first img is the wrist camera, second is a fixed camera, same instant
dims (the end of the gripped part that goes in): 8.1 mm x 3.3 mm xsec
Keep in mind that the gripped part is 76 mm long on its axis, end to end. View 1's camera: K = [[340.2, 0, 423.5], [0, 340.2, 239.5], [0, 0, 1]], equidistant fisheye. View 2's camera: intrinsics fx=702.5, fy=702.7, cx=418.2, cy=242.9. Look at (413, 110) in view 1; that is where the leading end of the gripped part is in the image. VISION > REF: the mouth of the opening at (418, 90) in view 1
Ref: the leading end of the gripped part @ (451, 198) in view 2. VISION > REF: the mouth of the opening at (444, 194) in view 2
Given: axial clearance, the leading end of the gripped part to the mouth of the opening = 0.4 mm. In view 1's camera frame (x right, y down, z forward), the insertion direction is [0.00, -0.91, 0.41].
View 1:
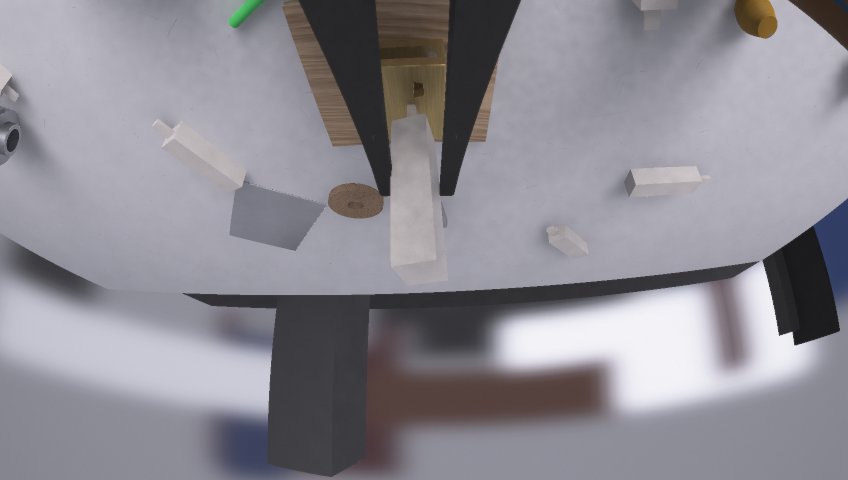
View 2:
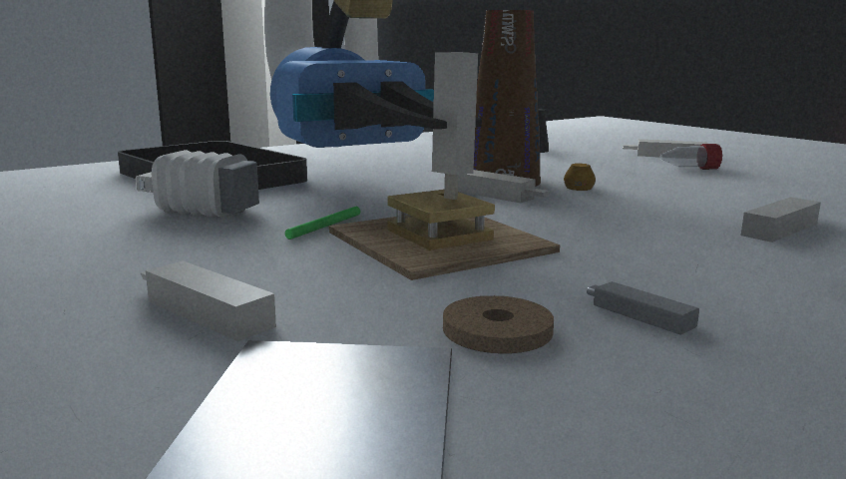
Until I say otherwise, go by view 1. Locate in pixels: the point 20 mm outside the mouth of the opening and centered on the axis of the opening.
(418, 123)
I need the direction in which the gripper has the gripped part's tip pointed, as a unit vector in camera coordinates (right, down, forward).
[-0.05, -0.88, 0.46]
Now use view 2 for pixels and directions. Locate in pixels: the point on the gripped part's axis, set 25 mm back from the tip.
(453, 152)
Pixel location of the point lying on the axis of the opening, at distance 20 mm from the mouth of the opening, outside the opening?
(445, 159)
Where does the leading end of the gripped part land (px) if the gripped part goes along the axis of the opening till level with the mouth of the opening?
(451, 199)
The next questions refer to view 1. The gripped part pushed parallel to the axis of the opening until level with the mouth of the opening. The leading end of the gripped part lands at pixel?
(413, 109)
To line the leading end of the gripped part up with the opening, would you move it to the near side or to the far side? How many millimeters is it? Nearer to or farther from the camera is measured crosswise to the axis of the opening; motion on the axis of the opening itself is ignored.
12 mm to the near side
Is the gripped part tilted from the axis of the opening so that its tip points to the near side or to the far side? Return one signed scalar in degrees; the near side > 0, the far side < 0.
-3
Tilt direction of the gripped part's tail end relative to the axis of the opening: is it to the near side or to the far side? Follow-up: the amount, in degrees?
3° to the near side
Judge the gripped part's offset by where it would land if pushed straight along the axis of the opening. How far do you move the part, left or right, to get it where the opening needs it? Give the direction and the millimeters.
2 mm right
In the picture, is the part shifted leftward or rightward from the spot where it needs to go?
It's shifted leftward.
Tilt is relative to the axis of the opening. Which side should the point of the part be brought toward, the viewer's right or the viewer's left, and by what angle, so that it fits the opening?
The viewer's right, 3°
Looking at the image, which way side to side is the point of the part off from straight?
Left
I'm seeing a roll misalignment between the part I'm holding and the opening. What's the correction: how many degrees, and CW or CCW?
12° CW
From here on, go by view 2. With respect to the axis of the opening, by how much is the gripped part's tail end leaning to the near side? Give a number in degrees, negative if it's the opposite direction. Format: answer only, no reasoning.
-4
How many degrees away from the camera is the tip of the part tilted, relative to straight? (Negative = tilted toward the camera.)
-4°
